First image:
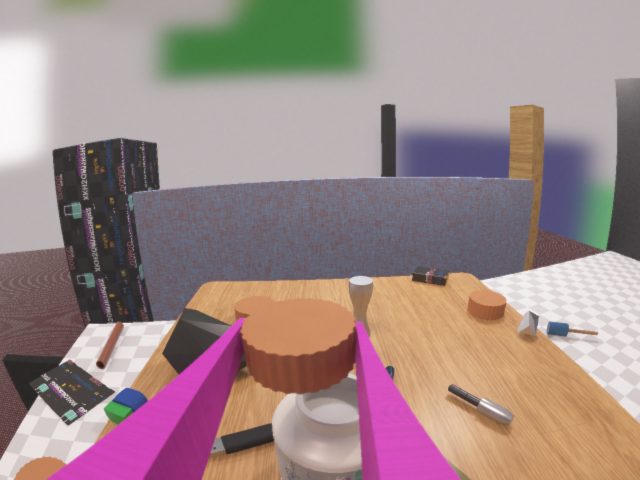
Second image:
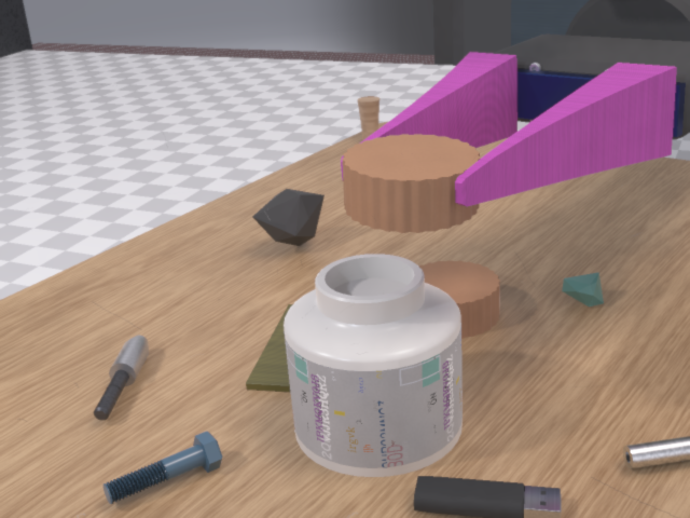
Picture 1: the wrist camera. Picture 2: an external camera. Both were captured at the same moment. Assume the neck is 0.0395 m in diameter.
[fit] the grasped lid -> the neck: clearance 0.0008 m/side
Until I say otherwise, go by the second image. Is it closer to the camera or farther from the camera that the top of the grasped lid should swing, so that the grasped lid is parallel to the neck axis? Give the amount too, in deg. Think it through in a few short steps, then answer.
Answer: If it were straight, the grasped lid would be seen about 69° from end-on
It's seen about 67° from end-on
Its top leans 69 - 67 = 2° closer to the camera, so its lower end points farther from the camera
Final answer: Farther, 2 degrees
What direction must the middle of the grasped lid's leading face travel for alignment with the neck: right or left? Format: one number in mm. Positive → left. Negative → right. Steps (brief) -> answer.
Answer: Lower end at (411, 205), neck at (369, 275)
Gap along the axis ≈ 28.0 mm
Pushed straight on, it lands at (414, 278)
Its miss has a component of 44.5 px right
Scale that way ≈ 2.8 px/mm
Offset = 44.5 / 2.8 = 15.9 mm
Final answer: 15.9
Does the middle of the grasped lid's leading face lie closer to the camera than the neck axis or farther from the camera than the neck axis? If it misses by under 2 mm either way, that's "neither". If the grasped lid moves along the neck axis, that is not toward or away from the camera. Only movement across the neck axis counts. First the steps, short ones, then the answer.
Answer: The second image: lower end at (411, 205), neck at (369, 275)
The first image: lower end at (301, 358), neck at (336, 396)
Let g be the gap along the axis, d the offset away from the second image's camera, and s the offset to the right in the second image
s ≈ 15.9 mm
In the second image it looks 23.2 mm out along the axis: 0.9 g + 0.44 d - 0.01 s = 23.2
In the first image it looks 15.8 mm out along the axis: 0.74 g - 0.52 d - 0.44 s = 15.8
Solving: g = 27.9 mm, d = -4.1 mm
Final answer: Closer
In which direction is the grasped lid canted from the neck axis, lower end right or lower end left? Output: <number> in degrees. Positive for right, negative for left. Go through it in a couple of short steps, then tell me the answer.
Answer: Lower end at (411, 205)
10 mm back along its center line: (411, 177)
If it were straight, that would be at (410, 177)
The difference has a component of 0.8 px right
At about 2.97 px/mm, that's 0.8 / 2.97 = 0.3 mm
Its top leans asin(0.3 / 10) = 2° that way, so its lower end points left
Final answer: -2
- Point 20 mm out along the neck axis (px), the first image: (336, 364)
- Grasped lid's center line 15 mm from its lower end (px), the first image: (298, 328)
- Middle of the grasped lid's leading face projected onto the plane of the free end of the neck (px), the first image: (304, 405)
